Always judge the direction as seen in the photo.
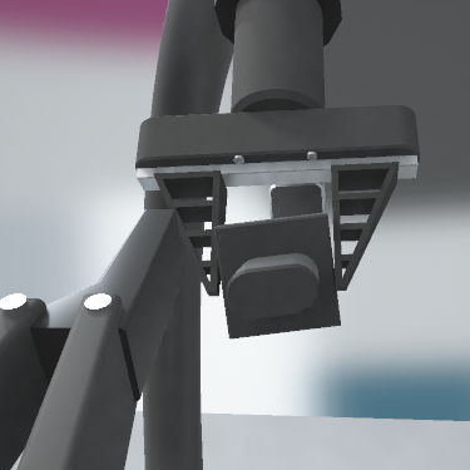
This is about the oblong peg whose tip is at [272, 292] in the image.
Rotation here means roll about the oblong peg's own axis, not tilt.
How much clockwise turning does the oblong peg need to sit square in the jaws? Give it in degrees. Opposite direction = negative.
+4
